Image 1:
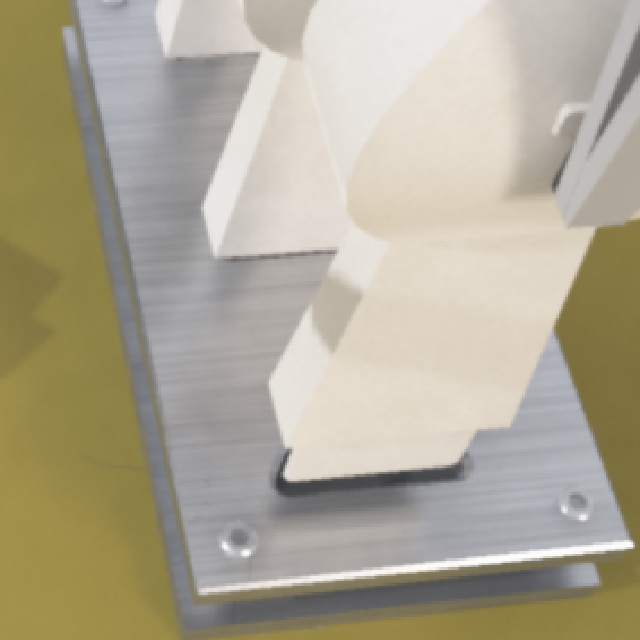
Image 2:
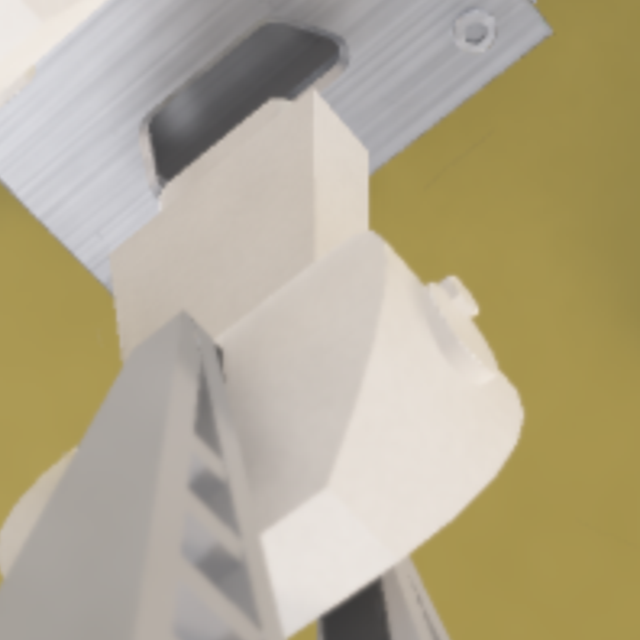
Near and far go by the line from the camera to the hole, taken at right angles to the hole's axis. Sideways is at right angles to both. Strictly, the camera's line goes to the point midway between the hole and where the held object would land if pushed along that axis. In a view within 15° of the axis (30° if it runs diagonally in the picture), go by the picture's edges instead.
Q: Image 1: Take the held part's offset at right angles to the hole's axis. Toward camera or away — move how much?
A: 4 mm away from the camera.
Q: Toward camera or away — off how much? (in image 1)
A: 4 mm toward the camera.
